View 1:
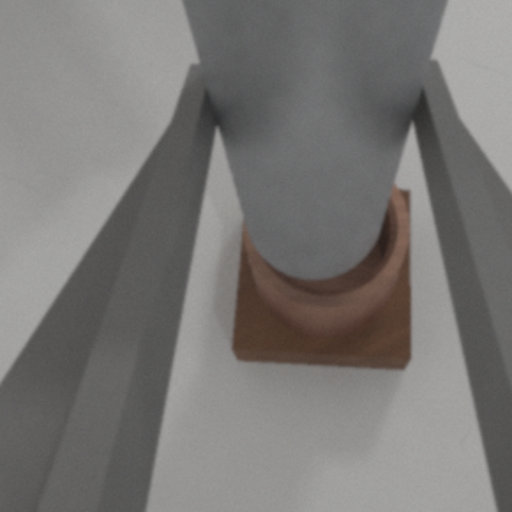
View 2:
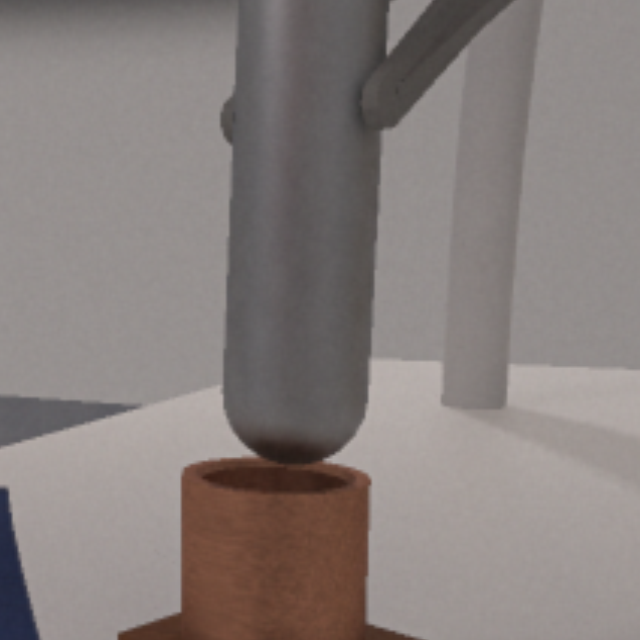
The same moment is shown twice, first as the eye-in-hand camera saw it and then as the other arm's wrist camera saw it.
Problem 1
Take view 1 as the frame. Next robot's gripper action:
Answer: Tilt the held round peg's tail end 3 degrees further from the camera, pivoting on its bottom. Move the held round peg 3.1 mm to the right and 1.8 mm further from the camera. Then push it straight in.
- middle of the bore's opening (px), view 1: [326, 224]
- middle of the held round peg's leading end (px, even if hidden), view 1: [313, 227]
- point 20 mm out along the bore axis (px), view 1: [327, 195]
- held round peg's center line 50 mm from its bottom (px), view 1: [313, 155]
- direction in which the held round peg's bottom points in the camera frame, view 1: [0.01, 0.40, 0.91]
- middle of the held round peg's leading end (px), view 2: [290, 463]
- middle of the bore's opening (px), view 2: [274, 474]
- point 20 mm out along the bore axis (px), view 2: [275, 384]
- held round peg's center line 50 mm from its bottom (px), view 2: [301, 235]
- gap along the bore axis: 2.6 mm
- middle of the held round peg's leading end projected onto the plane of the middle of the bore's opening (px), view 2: [290, 475]
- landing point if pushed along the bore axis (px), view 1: [313, 230]
